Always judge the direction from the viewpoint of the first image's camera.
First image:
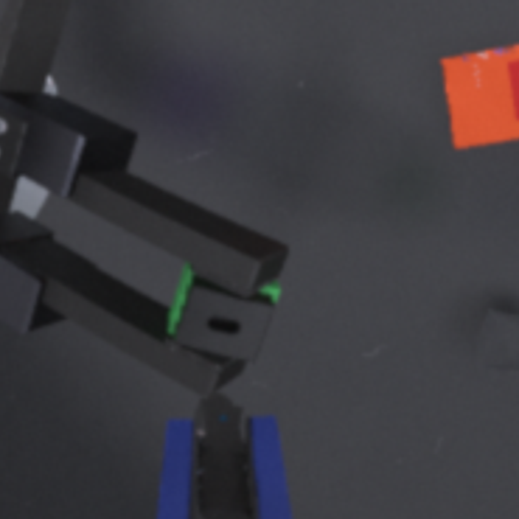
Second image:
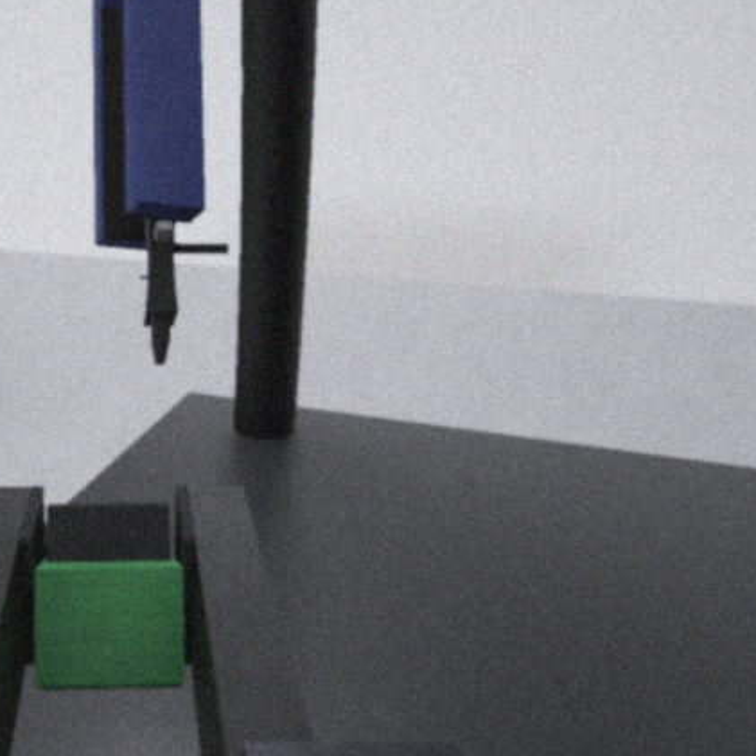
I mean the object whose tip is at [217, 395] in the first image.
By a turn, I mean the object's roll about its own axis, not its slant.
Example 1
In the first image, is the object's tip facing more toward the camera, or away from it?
Away

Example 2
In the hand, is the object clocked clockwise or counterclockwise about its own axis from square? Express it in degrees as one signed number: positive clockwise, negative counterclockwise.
18
